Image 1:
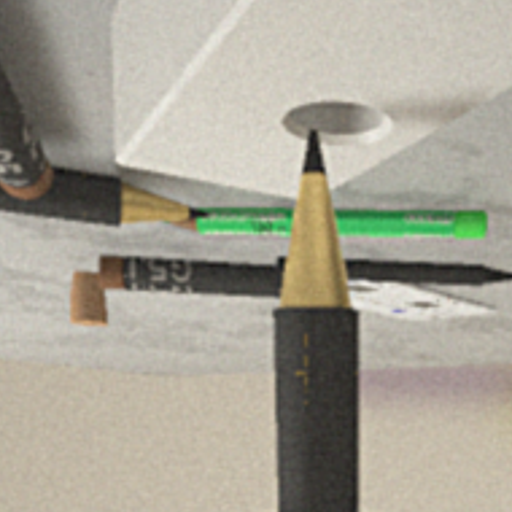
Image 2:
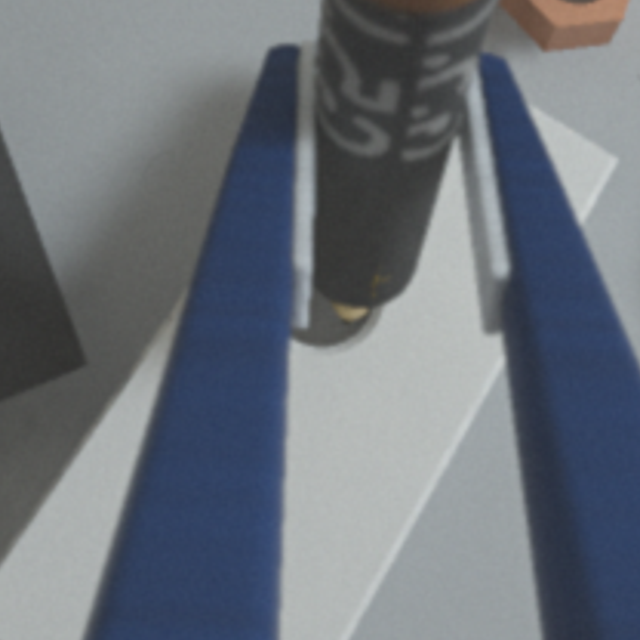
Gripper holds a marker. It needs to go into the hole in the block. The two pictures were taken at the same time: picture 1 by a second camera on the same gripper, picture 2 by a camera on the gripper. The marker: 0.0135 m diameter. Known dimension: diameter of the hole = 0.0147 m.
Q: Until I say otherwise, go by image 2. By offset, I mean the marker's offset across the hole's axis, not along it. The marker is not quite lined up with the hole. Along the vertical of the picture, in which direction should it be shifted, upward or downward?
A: Upward
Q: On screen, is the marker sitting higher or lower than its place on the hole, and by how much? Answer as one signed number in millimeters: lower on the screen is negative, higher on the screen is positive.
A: -4.5 mm
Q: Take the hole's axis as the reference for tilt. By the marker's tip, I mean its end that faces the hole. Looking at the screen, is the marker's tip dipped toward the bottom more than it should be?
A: Yes
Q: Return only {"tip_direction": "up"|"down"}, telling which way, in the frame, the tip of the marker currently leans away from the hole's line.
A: {"tip_direction": "down"}
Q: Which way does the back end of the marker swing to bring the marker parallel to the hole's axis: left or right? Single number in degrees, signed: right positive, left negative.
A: 1
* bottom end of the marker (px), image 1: x=313, y=130
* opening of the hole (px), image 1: x=337, y=125
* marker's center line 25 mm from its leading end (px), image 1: x=315, y=304
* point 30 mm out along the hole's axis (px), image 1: x=335, y=324
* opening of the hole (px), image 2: x=321, y=288
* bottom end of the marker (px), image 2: x=347, y=319
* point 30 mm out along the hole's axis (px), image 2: x=336, y=218
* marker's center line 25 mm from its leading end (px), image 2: x=359, y=252
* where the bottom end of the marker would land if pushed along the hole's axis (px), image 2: x=345, y=323
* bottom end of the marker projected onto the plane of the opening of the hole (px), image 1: x=313, y=112
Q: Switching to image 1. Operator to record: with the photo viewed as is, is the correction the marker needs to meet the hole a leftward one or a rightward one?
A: Rightward
